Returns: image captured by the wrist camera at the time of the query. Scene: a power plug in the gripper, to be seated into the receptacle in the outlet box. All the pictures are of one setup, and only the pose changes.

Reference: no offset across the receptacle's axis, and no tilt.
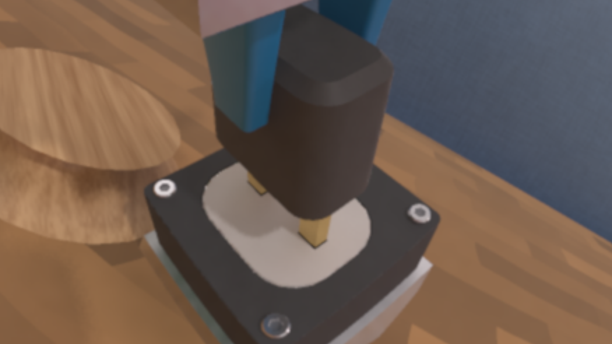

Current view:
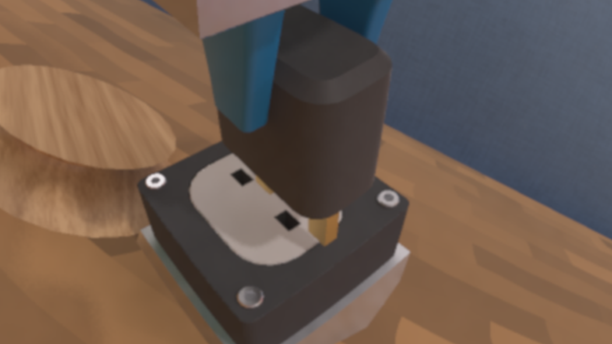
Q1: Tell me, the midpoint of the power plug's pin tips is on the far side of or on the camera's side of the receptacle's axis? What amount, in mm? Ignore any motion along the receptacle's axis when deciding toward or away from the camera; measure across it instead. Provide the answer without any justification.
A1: camera's side, 10 mm

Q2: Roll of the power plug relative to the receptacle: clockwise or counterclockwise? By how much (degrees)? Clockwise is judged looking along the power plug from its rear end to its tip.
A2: 0°

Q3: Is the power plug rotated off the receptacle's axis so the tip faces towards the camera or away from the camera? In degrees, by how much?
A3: away, 3°

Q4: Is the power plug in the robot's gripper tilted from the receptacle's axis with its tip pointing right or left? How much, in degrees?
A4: right, 1°

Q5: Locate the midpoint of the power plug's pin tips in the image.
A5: (294, 209)

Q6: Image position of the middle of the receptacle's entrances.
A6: (263, 197)

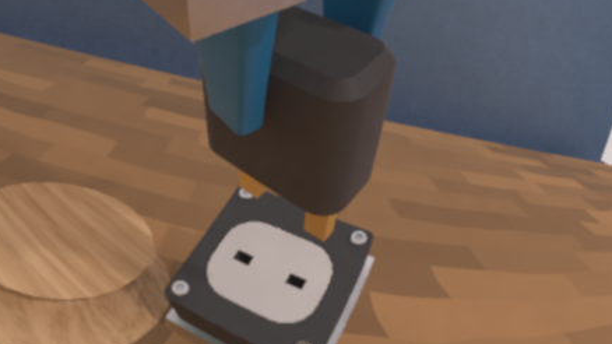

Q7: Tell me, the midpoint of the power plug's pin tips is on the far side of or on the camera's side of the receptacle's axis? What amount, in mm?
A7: camera's side, 7 mm

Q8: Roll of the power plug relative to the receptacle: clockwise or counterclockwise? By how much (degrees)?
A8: clockwise, 12°

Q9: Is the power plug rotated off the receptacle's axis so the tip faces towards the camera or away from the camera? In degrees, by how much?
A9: towards, 5°

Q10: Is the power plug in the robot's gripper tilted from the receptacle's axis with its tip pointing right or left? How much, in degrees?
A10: left, 2°

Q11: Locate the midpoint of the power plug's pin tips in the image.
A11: (284, 210)

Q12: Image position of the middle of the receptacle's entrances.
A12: (269, 269)
